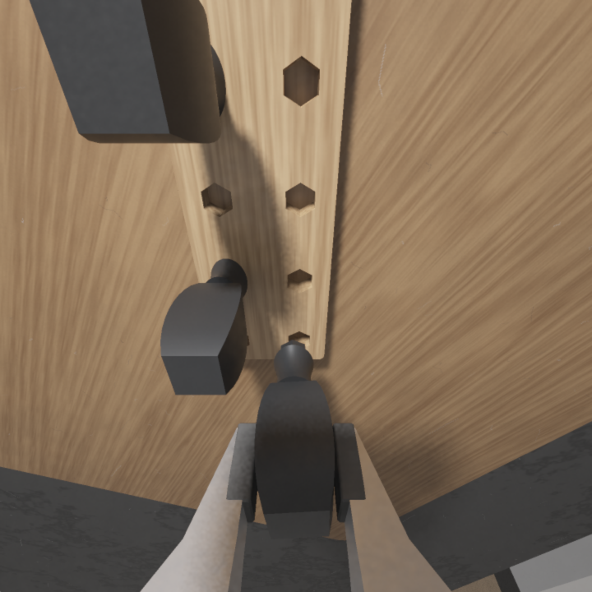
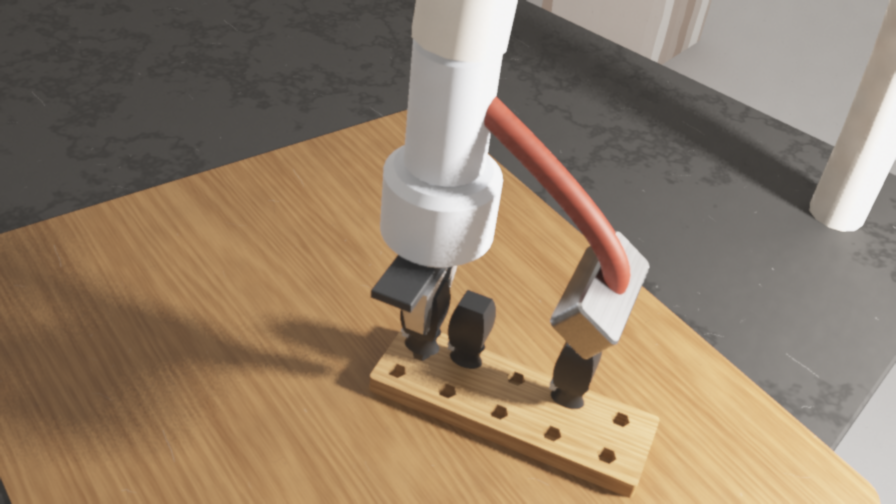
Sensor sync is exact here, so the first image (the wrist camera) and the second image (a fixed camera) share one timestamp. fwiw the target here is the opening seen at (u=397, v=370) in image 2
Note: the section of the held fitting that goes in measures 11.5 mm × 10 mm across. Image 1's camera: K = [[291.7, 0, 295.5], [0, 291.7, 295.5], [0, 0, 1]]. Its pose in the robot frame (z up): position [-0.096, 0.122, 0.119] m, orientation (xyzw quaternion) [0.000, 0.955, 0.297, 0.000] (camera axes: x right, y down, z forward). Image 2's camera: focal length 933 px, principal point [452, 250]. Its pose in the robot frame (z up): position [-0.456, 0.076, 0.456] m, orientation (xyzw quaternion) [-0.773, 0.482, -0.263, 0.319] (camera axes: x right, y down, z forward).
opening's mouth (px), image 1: [299, 340]
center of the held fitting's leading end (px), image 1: [293, 349]
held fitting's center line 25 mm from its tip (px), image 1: [294, 401]
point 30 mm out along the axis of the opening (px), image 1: [299, 391]
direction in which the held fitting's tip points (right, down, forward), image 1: [-0.03, -0.57, 0.82]
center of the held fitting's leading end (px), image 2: [420, 354]
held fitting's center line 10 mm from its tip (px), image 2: [422, 343]
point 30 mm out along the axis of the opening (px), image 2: [399, 337]
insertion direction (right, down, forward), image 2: [-0.10, 0.75, 0.66]
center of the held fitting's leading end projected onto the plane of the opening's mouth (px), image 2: [418, 375]
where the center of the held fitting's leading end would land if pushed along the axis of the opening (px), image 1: [293, 319]
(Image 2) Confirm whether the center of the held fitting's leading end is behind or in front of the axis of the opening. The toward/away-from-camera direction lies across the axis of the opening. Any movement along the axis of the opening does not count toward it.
in front
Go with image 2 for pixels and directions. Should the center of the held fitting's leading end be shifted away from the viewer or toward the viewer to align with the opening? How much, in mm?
away, 2.4 mm
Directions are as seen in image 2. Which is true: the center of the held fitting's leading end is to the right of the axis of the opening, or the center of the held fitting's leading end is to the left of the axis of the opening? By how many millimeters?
right, 13.7 mm
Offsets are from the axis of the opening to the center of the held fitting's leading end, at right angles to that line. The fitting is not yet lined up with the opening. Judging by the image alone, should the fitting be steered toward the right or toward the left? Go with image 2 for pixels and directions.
Toward the left
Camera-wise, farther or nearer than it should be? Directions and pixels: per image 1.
Nearer
